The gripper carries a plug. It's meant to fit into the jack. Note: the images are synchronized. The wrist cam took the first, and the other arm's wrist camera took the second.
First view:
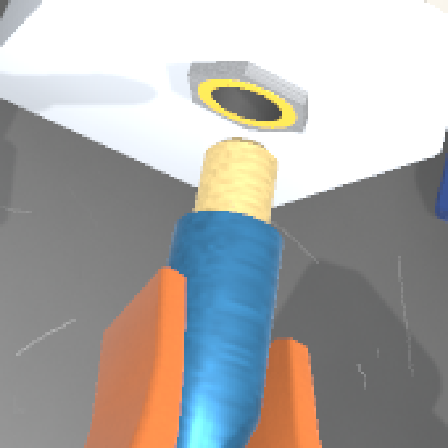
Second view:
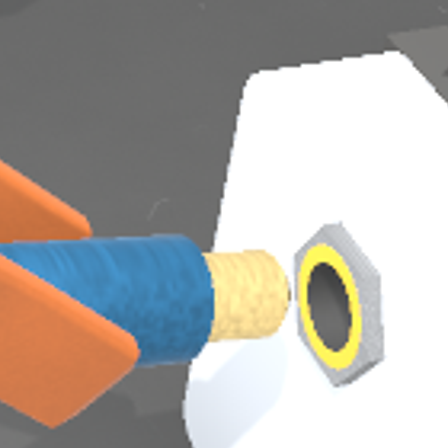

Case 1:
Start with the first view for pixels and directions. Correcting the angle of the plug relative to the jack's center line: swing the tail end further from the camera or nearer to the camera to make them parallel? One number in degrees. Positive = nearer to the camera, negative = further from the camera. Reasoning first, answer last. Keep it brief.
If it were straight, the plug would be seen about 70° from end-on
It's seen about 61° from end-on
Its tail end leans 70 - 61 = 9° nearer to the camera, so its tip points further from the camera
=> -9

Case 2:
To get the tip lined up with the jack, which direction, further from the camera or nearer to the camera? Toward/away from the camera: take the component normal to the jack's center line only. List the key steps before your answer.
The first view: tip at (242,150), jack at (246,104)
The second view: tip at (271,293), jack at (329,307)
Let g be the gap along the axis, d the offset away from the first view's camera, and s the offset to the right in the first view
s ≈ 1.7 mm
In the first view it looks 6.8 mm out along the axis: 0.92 g + 0.38 d = 6.8
In the second view it looks -3.0 mm across the axis (down is positive): 0.91 d + 0.41 s = -3.0
Solving: g = 9.1 mm, d = -4.1 mm
=> Further
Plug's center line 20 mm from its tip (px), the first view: (222,275)
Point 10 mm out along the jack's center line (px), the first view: (227,161)
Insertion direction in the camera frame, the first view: [0.27, -0.86, 0.44]
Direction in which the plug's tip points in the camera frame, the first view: [0.12, -0.81, 0.58]
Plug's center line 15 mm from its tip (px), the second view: (171,299)
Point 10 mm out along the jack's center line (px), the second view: (258,320)
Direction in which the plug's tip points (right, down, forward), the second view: [0.90, -0.08, 0.44]
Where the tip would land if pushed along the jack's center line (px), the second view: (336,281)
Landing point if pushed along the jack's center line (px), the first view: (260,98)
